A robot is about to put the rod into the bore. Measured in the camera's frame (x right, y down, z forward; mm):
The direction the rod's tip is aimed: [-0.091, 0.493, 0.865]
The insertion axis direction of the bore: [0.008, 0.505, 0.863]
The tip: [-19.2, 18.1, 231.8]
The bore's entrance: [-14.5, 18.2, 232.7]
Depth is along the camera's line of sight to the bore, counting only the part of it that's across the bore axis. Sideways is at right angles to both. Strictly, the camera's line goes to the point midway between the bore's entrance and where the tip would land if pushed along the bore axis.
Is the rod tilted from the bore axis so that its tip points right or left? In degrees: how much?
5° left
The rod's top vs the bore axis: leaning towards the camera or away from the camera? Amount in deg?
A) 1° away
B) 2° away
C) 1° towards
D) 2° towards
D
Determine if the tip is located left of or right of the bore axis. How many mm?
4.7 mm left
